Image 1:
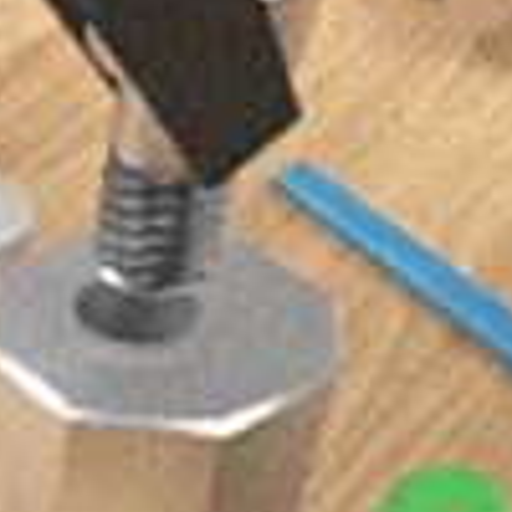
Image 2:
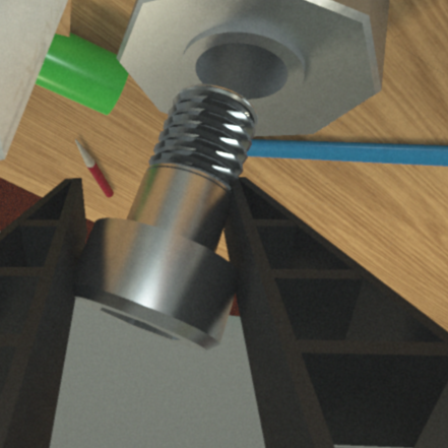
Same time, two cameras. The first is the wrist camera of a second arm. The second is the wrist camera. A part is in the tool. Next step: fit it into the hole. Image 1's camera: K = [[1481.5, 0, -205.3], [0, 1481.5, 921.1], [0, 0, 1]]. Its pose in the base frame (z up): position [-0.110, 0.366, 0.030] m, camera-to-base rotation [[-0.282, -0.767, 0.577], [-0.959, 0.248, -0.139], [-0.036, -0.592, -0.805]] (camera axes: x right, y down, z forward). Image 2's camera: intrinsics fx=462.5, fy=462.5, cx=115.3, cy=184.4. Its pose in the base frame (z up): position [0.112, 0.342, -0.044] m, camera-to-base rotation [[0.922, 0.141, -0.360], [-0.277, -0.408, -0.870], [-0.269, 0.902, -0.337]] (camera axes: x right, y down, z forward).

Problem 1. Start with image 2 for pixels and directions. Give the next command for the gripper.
Tilt the part's back end 6 degrees right, pivoting on its tip. Move the part 3.5 mm right. Then push it straight in.
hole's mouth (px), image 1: (137, 308)
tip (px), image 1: (152, 259)
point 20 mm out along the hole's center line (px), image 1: (156, 191)
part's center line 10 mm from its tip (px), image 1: (163, 202)
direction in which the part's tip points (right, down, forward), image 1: [0.03, 0.51, 0.86]
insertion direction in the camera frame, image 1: [0.04, 0.59, 0.80]
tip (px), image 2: (216, 108)
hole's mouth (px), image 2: (240, 73)
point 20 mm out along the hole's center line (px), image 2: (223, 148)
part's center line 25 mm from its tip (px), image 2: (180, 206)
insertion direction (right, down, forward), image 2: [0.27, -0.90, 0.34]
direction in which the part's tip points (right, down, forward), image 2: [0.37, -0.87, 0.32]
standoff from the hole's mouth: 10.7 mm
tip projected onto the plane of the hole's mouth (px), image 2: (225, 70)
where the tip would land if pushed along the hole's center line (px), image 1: (142, 320)
